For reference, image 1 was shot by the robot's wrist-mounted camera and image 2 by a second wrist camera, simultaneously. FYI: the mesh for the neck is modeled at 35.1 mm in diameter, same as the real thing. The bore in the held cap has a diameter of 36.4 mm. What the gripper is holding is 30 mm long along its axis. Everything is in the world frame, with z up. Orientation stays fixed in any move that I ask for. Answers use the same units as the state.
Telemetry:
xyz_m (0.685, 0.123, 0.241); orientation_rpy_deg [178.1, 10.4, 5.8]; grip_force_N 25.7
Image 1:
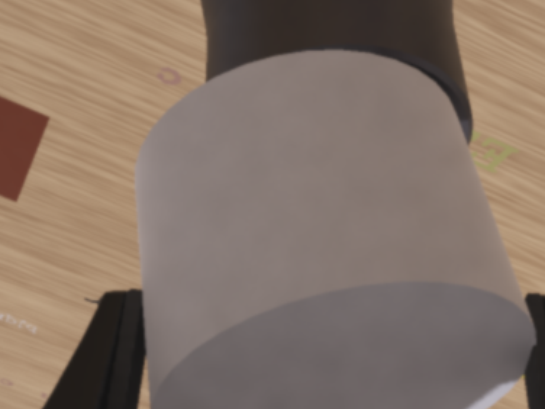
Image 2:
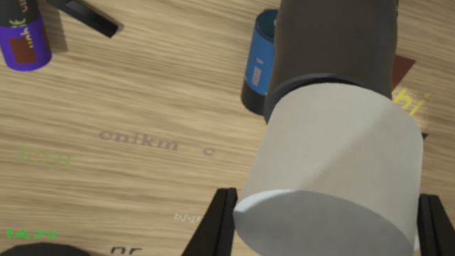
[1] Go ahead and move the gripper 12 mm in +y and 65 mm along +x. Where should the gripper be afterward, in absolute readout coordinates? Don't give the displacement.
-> (0.750, 0.135, 0.241)
